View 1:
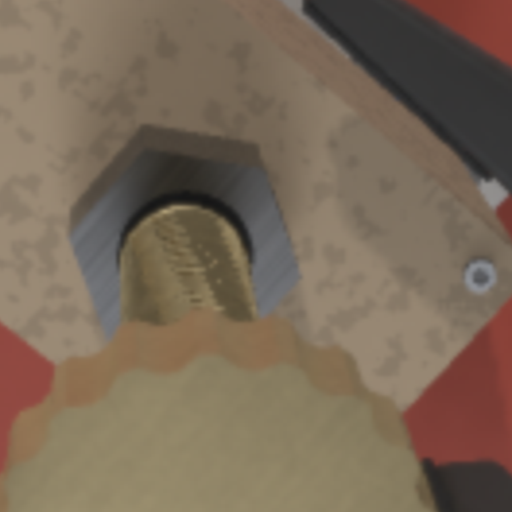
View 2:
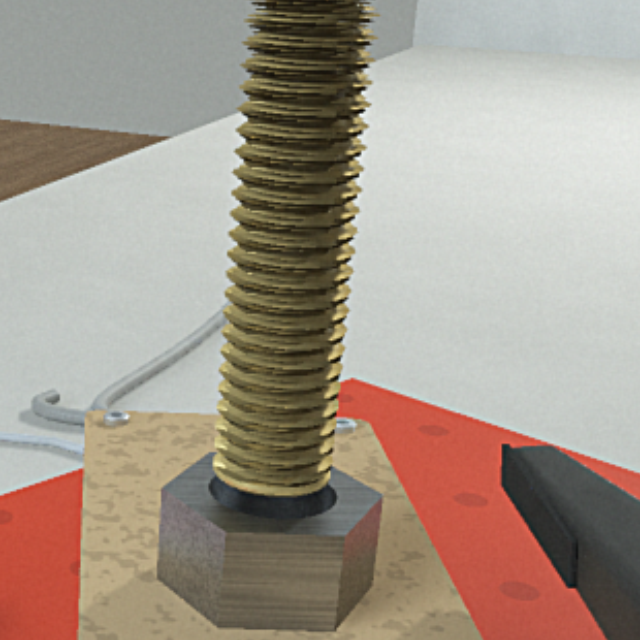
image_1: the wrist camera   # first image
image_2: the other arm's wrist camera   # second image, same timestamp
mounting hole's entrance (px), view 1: (185, 257)
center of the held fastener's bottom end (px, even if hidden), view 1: (184, 265)
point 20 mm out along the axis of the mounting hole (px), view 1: (190, 306)
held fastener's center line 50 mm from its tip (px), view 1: (198, 407)
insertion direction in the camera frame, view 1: [0.04, -0.33, 0.94]
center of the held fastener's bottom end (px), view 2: (271, 473)
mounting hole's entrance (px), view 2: (272, 491)
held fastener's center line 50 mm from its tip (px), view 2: (305, 88)
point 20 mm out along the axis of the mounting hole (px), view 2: (285, 348)
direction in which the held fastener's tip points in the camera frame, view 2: [-0.03, 0.94, 0.35]
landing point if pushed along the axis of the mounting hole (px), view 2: (269, 491)
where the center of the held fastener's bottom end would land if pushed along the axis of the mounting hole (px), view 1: (183, 259)
